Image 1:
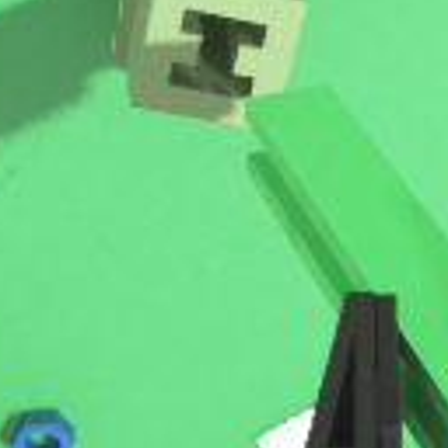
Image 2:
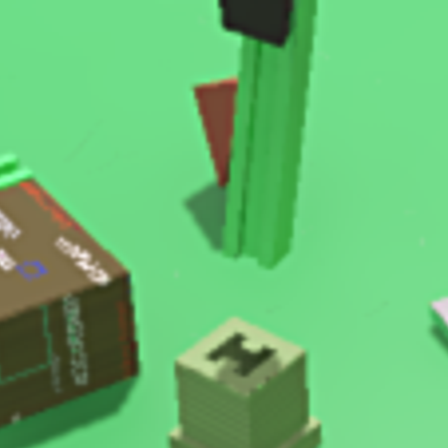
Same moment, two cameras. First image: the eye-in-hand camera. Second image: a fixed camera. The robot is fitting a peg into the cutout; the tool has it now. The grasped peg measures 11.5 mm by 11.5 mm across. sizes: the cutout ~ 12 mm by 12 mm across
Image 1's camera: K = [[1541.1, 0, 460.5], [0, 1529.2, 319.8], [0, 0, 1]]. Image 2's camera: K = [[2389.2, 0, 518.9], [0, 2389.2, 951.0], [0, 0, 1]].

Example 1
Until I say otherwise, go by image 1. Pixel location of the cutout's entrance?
[217, 55]
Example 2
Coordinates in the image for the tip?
[287, 129]
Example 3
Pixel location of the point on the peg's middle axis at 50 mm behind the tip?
[434, 339]
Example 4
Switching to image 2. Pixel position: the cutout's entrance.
[240, 354]
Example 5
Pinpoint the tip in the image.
[256, 253]
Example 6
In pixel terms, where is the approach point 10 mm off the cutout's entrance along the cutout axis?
[238, 317]
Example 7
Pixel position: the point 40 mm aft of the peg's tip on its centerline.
[274, 73]
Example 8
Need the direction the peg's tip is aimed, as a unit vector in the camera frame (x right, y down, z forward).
[-0.16, 0.76, 0.63]
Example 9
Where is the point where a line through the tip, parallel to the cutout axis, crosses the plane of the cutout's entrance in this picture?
[261, 336]
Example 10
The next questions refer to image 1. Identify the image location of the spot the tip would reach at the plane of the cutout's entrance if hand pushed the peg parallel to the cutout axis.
[272, 64]
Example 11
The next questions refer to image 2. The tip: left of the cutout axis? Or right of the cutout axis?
right
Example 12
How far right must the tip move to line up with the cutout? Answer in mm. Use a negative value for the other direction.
-4.9
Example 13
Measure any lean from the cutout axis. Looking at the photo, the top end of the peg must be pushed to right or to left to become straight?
left
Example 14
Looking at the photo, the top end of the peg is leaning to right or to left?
right
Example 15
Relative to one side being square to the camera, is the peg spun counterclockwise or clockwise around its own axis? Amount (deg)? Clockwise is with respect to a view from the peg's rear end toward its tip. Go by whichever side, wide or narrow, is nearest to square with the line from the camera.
Hard to tell from this view: somewhere between 40.0 deg clockwise and 10.0 deg clockwise. A closer look or another angle would help.
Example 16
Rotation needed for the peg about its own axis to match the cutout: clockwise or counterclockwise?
clockwise
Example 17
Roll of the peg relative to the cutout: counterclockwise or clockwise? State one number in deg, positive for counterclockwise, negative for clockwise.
16.3
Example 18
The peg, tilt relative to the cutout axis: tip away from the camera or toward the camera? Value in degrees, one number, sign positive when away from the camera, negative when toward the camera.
-10.2
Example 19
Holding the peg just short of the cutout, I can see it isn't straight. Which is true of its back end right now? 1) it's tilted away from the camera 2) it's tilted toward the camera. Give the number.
1
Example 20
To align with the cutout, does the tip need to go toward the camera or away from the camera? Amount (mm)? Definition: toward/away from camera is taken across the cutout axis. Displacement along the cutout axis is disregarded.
toward, 6.3 mm
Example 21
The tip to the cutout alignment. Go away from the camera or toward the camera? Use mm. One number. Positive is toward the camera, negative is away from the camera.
6.3
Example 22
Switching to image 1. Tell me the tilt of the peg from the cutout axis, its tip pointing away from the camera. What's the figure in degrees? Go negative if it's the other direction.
-5.0
